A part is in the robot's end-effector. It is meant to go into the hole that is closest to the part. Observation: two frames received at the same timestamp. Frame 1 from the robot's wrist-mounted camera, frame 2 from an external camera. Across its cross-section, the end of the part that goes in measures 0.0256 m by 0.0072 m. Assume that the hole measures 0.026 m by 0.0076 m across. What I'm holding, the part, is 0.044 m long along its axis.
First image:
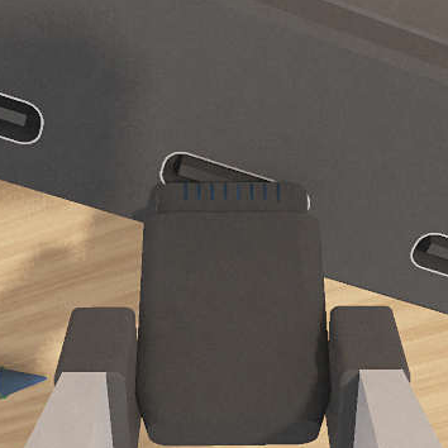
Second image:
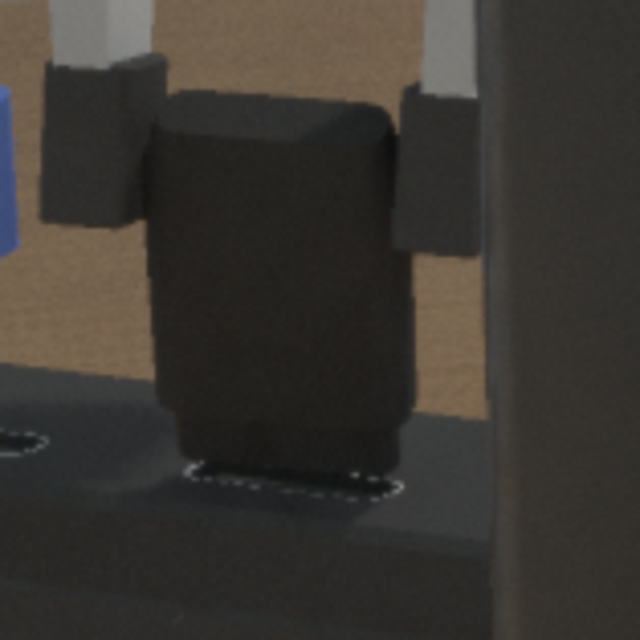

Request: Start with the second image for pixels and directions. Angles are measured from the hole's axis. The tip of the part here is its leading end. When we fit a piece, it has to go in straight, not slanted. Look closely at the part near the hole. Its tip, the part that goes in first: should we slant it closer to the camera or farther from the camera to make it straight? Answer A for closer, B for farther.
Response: A

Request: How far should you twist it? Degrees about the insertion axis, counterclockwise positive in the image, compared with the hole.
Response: -18

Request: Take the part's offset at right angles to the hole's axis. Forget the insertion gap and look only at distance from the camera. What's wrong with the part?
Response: Too far from the camera.

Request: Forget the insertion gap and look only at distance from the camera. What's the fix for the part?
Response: Move it toward the camera.
